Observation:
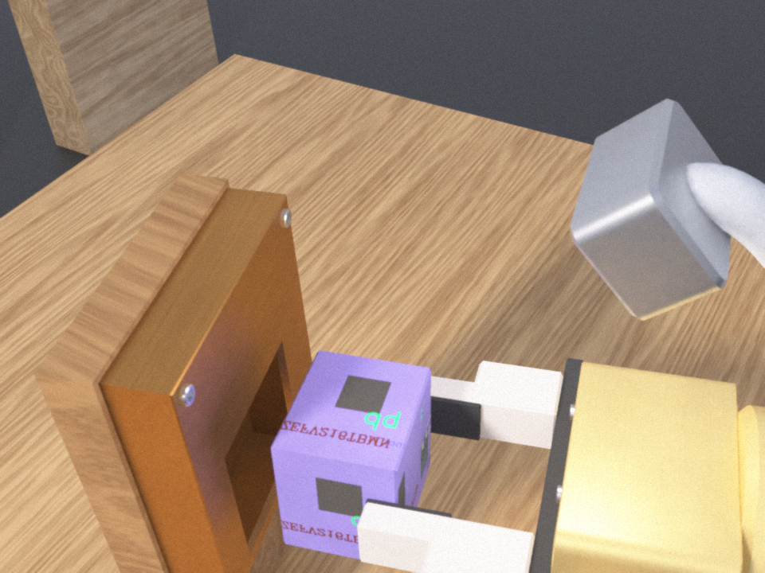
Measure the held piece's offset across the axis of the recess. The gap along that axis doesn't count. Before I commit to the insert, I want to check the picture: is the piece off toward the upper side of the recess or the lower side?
It's off toward the upper side in the picture.

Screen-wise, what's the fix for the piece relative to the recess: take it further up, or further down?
Take it further down on the screen.

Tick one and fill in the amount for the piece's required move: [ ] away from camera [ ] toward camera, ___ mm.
Away from camera, 4.0 mm
